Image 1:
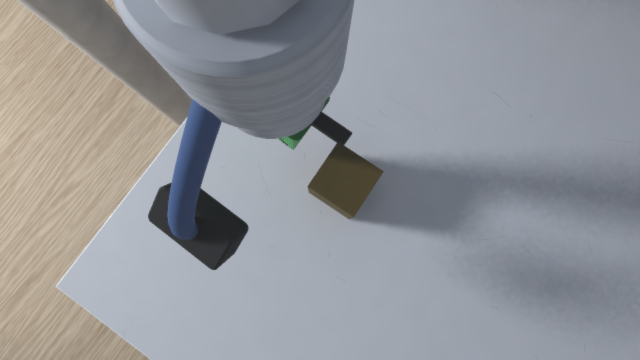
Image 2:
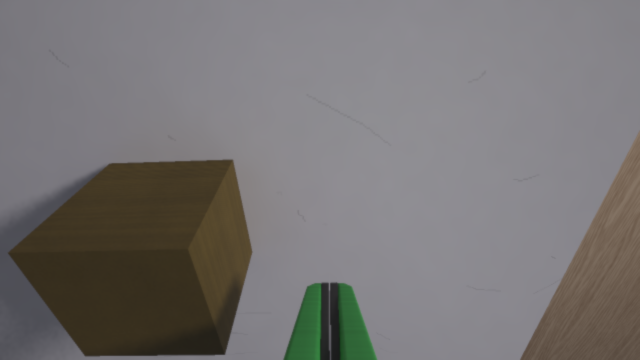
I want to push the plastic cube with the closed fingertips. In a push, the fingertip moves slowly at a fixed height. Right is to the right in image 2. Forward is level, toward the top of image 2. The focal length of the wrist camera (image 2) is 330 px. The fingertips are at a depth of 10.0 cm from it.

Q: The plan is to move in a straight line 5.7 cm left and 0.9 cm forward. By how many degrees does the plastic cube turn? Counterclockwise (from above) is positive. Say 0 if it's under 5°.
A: 23

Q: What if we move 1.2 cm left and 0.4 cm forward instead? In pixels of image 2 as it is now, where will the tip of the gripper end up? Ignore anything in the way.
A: (287, 280)

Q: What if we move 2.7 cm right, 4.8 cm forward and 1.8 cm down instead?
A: (431, 118)
